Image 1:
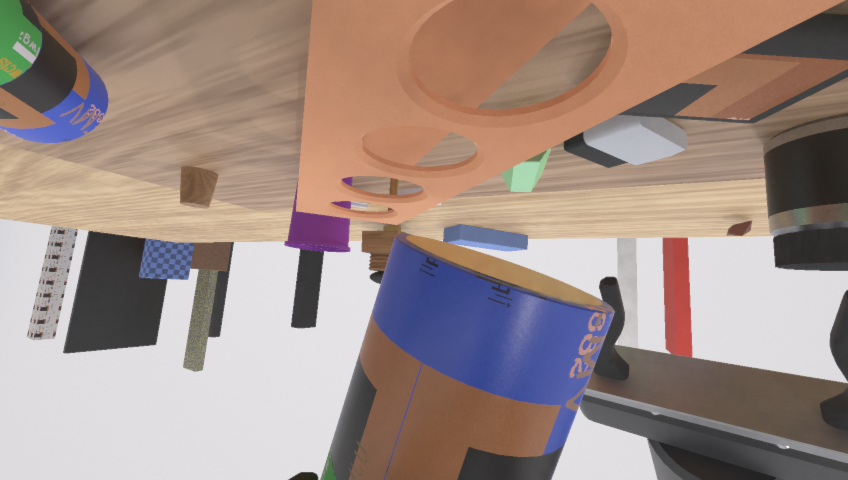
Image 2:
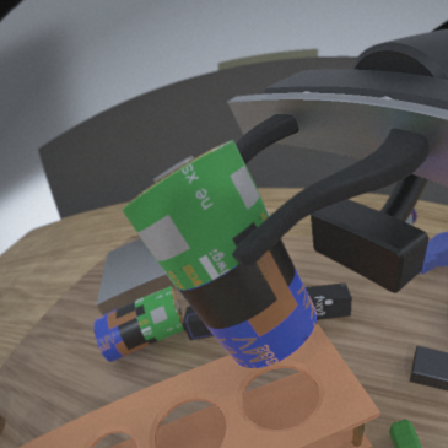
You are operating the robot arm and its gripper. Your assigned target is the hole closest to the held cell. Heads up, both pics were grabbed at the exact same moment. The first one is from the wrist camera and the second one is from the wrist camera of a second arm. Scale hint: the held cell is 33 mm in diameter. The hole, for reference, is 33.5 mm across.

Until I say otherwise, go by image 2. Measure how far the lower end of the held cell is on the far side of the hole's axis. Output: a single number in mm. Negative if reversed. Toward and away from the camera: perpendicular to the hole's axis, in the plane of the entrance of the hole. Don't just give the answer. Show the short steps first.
Image 2: tip at (272, 331), hole at (279, 392)
Image 1: tip at (498, 265), hole at (503, 77)
Let g be the gap along the axis, d the offset away from image 2's camera, and s the offset to the right in image 2
s ≈ 2.1 mm
In image 2 it looks 21.2 mm out along the axis: 0.61 g + 0.79 d - 0.01 s = 21.2
In image 1 it looks 26.1 mm out along the axis: 0.83 g - 0.39 d - 0.4 s = 26.1
Solving: g = 33.1 mm, d = 1.3 mm
=> 1.3
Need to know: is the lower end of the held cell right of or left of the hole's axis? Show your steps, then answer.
Tip at (272, 331), hole at (279, 392)
Gap along the axis ≈ 33.1 mm
Pushed straight in, it lands at (283, 389)
Its miss has a component of 5.0 px right
Scale that way ≈ 2.36 px/mm
Offset = 5.0 / 2.36 = 2.1 mm
=> Right
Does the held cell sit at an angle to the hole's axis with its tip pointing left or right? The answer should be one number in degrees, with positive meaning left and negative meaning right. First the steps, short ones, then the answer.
Tip at (272, 331)
50 mm back along its center line: (194, 204)
If it were straight, that would be at (251, 186)
The difference has a component of 61.0 px left
At about 3.87 px/mm, that's 61.0 / 3.87 = 15.8 mm
Its tail end leans asin(15.8 / 50) = 18° that way, so its tip points right
=> -18
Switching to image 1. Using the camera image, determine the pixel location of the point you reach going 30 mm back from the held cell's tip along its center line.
(439, 440)
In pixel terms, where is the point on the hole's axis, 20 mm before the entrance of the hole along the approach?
(498, 187)
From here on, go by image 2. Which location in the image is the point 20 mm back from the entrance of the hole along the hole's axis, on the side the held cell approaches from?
(272, 360)
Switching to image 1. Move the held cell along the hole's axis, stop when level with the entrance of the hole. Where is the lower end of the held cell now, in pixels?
(506, 67)
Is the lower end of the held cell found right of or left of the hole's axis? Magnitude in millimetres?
Right, 0.5 mm
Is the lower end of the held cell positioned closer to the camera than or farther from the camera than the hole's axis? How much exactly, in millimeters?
Closer, 2.5 mm
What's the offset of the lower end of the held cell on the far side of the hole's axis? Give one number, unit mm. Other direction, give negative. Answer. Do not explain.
-2.5
